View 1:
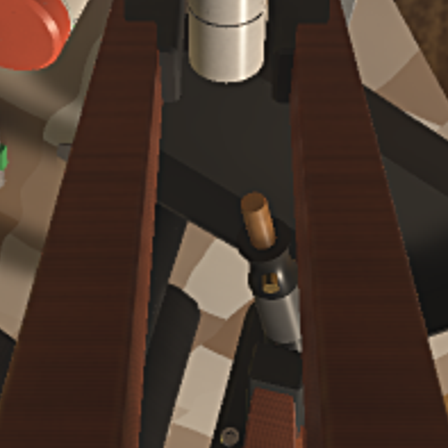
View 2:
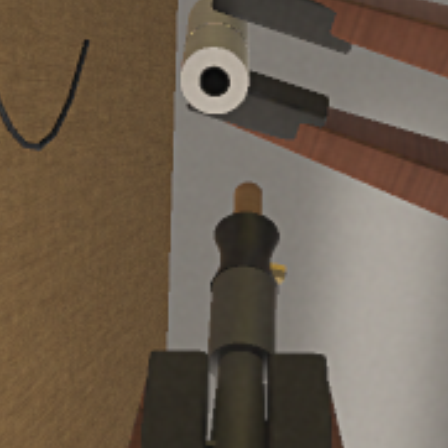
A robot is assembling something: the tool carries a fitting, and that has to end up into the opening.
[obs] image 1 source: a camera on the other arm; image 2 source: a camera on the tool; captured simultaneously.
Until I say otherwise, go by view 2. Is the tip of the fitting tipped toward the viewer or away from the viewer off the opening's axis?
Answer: toward

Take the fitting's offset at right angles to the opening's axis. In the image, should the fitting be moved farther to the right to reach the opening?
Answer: No

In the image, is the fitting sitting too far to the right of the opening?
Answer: Yes

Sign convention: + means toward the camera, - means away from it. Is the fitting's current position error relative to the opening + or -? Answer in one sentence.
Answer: The error is -.

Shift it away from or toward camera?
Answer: Toward
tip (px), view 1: (253, 202)
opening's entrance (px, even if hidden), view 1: (226, 56)
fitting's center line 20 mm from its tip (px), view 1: (275, 281)
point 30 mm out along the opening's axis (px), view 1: (224, 193)
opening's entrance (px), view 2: (214, 81)
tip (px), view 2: (248, 192)
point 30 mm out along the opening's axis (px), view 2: (207, 175)
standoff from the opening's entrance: 23.6 mm
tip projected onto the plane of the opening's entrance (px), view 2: (249, 118)
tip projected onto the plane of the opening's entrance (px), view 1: (257, 90)

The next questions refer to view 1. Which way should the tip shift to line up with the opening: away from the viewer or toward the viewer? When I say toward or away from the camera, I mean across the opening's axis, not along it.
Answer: away

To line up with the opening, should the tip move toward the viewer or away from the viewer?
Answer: away
